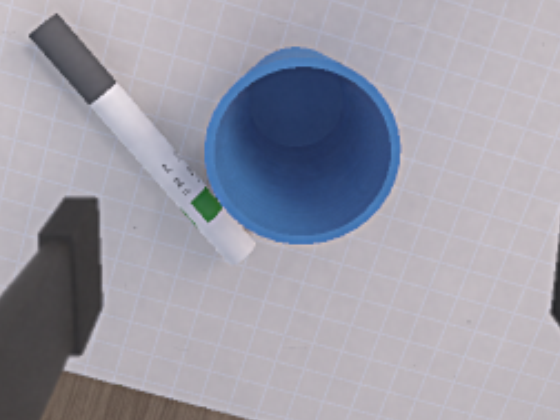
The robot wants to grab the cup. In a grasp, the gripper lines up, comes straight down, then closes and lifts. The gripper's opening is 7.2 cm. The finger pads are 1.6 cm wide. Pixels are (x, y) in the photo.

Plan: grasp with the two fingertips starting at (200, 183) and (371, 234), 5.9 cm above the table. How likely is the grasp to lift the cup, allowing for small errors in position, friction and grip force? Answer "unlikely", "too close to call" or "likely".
too close to call
